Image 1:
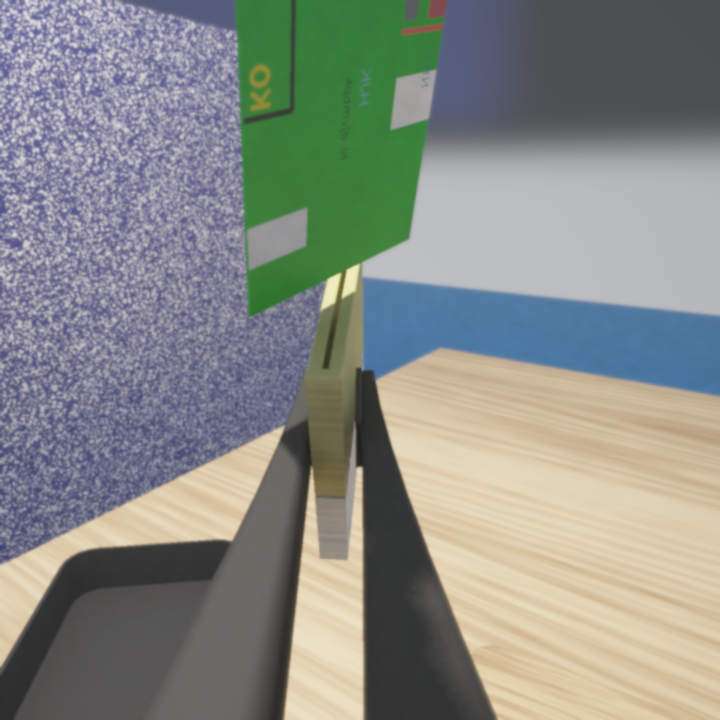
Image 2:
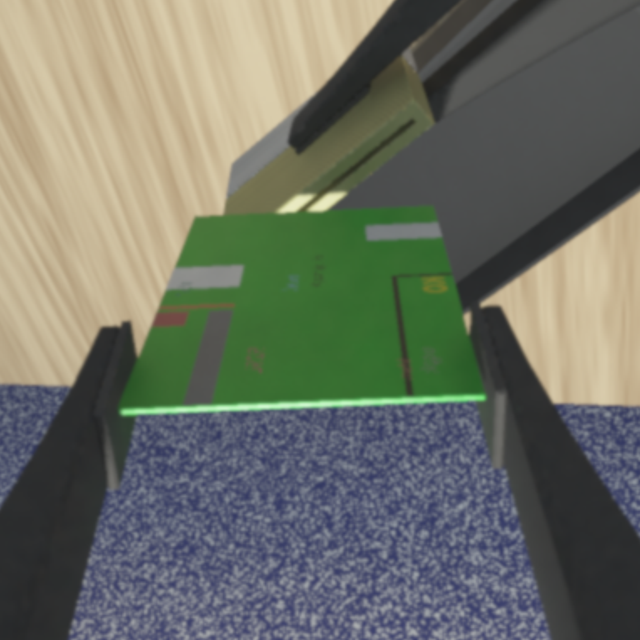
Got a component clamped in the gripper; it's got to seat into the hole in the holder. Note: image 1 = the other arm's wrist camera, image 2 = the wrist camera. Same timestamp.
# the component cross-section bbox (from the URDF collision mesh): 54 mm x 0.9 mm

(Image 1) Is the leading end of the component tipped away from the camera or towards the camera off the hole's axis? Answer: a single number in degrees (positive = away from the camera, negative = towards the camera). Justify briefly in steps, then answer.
Leading end at (338, 273)
50 mm back along its center line: (355, 39)
If it were straight, that would be at (329, 35)
The difference has a component of 2.5 px towards the camera
At about 0.85 px/mm, that's 2.5 / 0.85 = 2.9 mm
Its tail end leans asin(2.9 / 50) = 3° that way, so its leading end points away from the camera
Final answer: 3

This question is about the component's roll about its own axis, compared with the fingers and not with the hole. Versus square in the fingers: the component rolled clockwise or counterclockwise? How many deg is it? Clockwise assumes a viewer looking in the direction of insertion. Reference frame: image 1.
0°

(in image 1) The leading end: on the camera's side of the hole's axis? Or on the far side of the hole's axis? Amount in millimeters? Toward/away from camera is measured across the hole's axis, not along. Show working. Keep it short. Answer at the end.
Image 1: leading end at (338, 273), hole at (338, 299)
Image 2: leading end at (314, 212), hole at (321, 195)
Let g be the gap along the axis, d the offset away from image 1's camera, and s the offset to the right in image 1
s ≈ 0.1 mm
In image 1 it looks 6.0 mm out along the axis: 0.86 g + 0.51 d = 6.0
In image 2 it looks -1.8 mm across the axis (right is positive): -0.7 d - 0.72 s = -1.8
Solving: g = 5.5 mm, d = 2.5 mm
Final answer: 2.5 mm to the far side

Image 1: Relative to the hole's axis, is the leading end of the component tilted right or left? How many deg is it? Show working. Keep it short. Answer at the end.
Leading end at (338, 273)
50 mm back along its center line: (355, 39)
If it were straight, that would be at (329, 35)
The difference has a component of 25.4 px right
At about 5.39 px/mm, that's 25.4 / 5.39 = 4.7 mm
Its tail end leans asin(4.7 / 50) = 5° that way, so its leading end points left
Final answer: 5° left

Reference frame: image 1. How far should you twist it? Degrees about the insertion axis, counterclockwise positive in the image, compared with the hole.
+38
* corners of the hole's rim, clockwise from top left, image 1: (345, 250), (350, 250), (329, 365), (321, 365)
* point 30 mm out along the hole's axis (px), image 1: (334, 175)
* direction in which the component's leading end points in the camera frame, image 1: [-0.09, 0.77, 0.64]
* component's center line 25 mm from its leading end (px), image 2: (311, 252)
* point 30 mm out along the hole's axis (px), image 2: (323, 255)
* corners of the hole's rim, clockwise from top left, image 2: (235, 260), (409, 120), (413, 125), (239, 264)
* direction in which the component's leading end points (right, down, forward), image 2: [0.00, -0.41, 0.91]
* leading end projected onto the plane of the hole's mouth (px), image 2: (313, 202)
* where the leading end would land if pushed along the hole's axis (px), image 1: (338, 294)

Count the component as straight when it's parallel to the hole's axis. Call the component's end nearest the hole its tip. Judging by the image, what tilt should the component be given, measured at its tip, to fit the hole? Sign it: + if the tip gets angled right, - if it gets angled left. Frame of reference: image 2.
-2°
